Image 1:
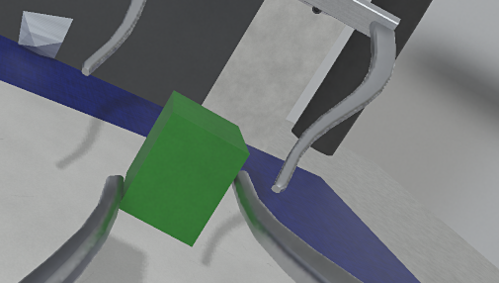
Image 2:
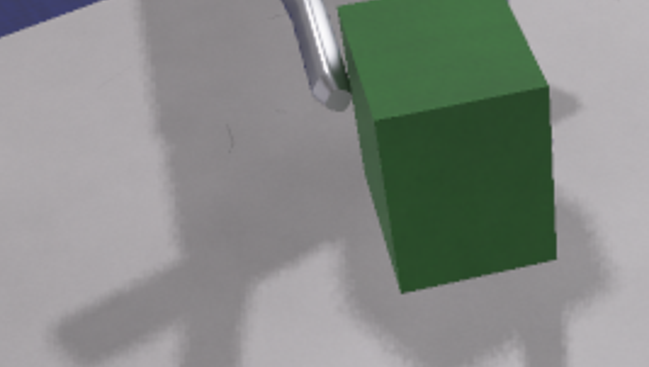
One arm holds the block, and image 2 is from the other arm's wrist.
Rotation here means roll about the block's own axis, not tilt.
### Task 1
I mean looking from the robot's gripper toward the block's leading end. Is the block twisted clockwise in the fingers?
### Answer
yes
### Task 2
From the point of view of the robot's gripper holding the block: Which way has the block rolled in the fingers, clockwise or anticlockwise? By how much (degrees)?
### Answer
31.7 deg clockwise
